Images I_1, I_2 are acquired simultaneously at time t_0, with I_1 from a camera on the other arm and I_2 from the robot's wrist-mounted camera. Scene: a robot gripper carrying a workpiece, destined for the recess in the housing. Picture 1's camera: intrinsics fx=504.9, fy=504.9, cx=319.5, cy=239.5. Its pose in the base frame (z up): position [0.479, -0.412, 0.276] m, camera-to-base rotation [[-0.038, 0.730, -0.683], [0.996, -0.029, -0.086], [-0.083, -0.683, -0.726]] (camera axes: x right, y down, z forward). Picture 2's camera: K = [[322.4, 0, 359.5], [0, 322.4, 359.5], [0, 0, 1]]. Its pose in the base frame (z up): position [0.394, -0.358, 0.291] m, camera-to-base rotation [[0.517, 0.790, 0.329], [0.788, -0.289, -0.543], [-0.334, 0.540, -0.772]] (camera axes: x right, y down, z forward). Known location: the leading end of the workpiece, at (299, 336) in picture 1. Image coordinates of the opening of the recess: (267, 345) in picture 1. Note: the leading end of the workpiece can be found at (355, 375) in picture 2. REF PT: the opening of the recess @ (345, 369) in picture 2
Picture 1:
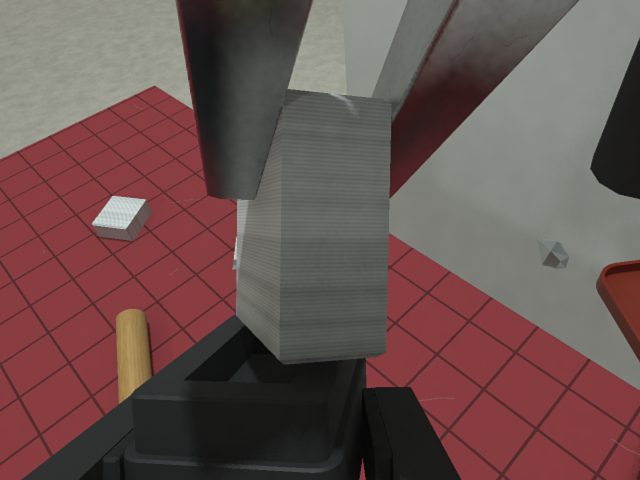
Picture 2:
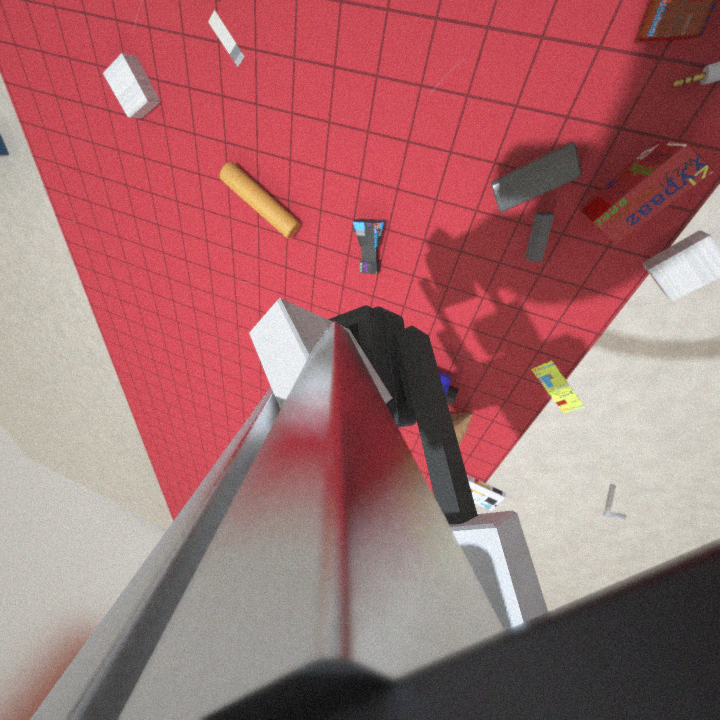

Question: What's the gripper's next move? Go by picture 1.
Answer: Tilt the workpiece's tail end 3.5° left and 3.7° towards the camera, pivoting on its leading end. Roll it 28.8° clockwise, as seen from its tail end. Move the workpiece 5.5 mm left and 5.3 mm away from the camera. Then push it straight in.

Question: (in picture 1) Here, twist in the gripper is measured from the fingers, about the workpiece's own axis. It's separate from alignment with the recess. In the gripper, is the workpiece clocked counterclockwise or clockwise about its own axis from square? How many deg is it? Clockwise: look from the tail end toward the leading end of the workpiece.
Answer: 0.0°
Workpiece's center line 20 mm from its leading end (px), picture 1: (301, 212)
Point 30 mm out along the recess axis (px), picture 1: (258, 169)
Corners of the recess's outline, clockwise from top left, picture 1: (183, 380), (250, 320), (326, 320), (291, 383)
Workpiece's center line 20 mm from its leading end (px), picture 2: (318, 365)
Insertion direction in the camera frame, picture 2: [0.59, 0.11, 0.80]
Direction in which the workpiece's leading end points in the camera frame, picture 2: [0.56, 0.19, 0.80]
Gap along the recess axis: 2.9 mm
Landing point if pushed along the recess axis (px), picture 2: (360, 375)
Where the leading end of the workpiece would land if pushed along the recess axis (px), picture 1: (300, 353)

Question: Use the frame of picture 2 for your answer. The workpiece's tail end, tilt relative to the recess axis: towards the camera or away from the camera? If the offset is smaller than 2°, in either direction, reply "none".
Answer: none

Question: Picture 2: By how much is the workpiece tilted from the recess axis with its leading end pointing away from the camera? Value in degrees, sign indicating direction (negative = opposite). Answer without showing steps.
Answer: 1.1
